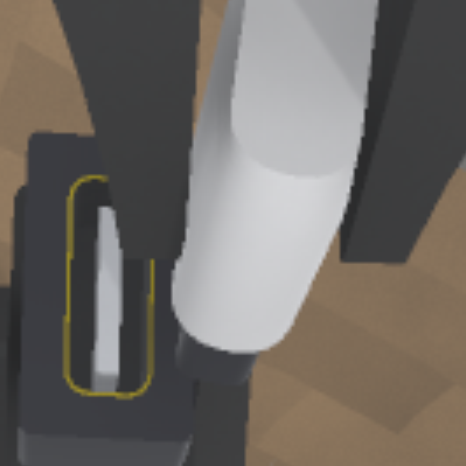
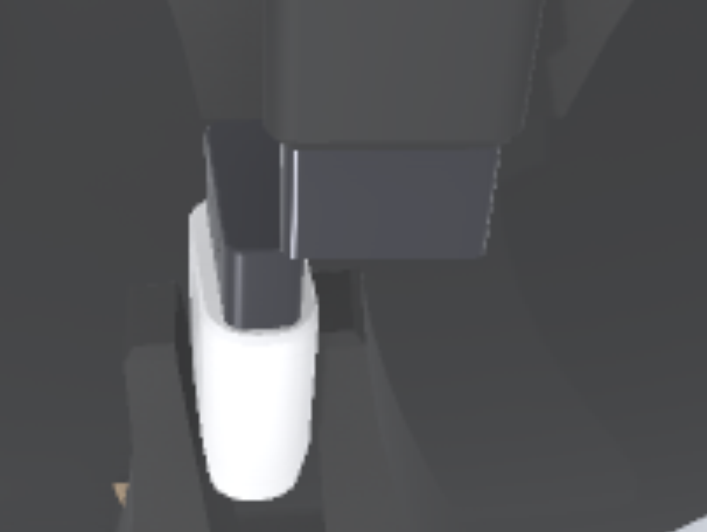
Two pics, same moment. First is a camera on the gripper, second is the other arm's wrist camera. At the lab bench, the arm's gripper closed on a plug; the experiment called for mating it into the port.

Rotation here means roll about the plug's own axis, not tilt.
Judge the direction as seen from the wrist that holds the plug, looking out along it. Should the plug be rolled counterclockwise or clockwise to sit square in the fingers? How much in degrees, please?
7° counterclockwise
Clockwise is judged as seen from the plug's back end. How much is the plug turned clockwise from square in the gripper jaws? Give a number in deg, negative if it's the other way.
7
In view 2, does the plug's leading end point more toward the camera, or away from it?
Toward
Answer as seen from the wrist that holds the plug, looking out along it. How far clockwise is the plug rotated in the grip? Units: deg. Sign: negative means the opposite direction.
7
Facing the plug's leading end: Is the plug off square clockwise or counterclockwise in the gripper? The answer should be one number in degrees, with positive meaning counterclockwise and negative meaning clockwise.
7
